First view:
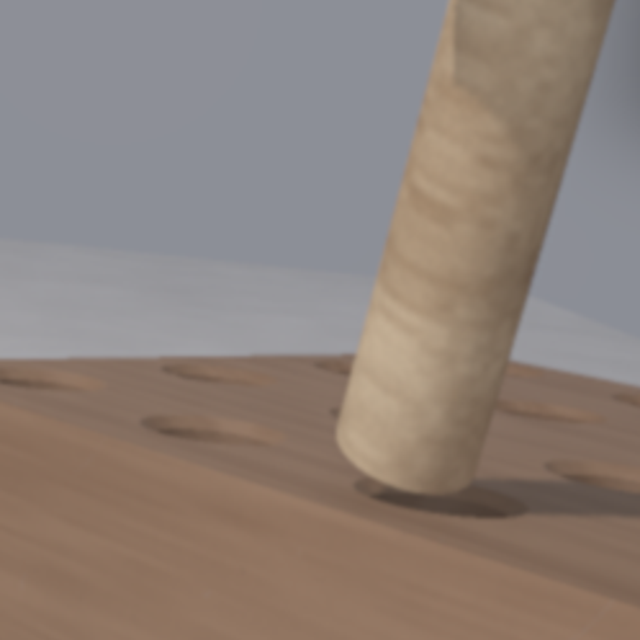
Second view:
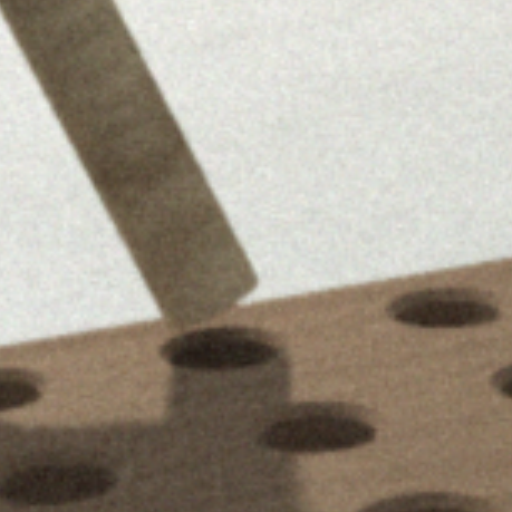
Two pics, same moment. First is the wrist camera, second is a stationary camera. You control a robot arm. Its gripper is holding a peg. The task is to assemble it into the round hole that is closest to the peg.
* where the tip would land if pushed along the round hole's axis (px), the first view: (401, 498)
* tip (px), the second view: (213, 303)
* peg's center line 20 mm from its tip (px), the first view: (457, 263)
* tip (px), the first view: (405, 449)
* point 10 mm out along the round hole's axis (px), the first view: (448, 390)

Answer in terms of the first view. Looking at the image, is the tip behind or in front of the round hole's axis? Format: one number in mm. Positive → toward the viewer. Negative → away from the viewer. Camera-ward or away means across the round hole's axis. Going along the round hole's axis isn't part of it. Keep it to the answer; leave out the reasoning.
3.4

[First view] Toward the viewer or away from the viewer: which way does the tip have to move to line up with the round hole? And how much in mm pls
away, 3.4 mm
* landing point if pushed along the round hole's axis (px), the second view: (215, 335)
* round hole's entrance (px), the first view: (440, 496)
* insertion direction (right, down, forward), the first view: [-0.10, 0.99, -0.09]
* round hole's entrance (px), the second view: (223, 347)
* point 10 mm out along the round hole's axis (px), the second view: (218, 273)

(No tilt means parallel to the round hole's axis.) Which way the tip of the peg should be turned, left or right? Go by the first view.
It should be turned to the right.

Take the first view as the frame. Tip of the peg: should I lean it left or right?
Right.
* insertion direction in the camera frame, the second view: [0.06, 0.94, 0.34]

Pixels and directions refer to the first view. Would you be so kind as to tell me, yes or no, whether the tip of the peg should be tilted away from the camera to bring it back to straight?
No

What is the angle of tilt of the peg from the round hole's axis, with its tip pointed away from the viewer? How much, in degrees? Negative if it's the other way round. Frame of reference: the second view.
-3.7

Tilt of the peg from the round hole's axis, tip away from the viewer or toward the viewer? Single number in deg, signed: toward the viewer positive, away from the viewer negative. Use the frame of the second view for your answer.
3.7
